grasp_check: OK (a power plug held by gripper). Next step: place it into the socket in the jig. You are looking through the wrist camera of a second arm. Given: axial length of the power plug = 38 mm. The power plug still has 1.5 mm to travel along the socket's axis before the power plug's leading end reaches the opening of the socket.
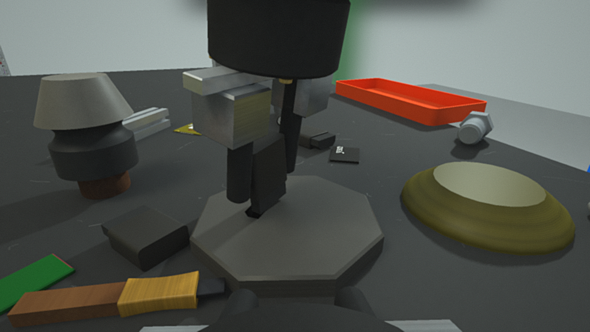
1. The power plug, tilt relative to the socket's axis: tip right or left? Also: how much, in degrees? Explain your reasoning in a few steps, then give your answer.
Tip at [267, 200]
30 mm back along its center line: [262, 154]
If it were straight, that would be at [265, 151]
The difference has a component of 2.9 px left
At about 1.91 px/mm, that's 2.9 / 1.91 = 1.5 mm
Its top leans asin(1.5 / 30) = 3° that way, so its tip points right
Answer: right, 3°
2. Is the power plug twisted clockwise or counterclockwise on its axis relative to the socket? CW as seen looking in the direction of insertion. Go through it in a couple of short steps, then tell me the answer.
Across its tip, its midline runs from [260, 198] to [273, 203]
Matched to the socket, that would run from [259, 199] to [275, 202]
So it's rolled about 14° clockwise
Answer: clockwise
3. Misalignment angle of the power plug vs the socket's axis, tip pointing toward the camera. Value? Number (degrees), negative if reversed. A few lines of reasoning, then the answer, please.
If it were straight, the power plug would be seen about 60° from end-on
It's seen about 53° from end-on
Its top leans 60 - 53 = 7° toward the camera, so its tip points away from the camera
Answer: -7
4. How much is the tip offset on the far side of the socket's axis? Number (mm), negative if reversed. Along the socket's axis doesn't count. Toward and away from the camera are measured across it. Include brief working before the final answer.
Tip at [267, 200], socket at [259, 206]
Gap along the axis ≈ 1.5 mm
Pushed straight in, it lands at [267, 203]
Its miss has a component of 2.4 px away from the camera
Scale that way ≈ 0.92 px/mm
Offset = 2.4 / 0.92 = 2.6 mm
Answer: +2.6
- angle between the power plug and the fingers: 10°
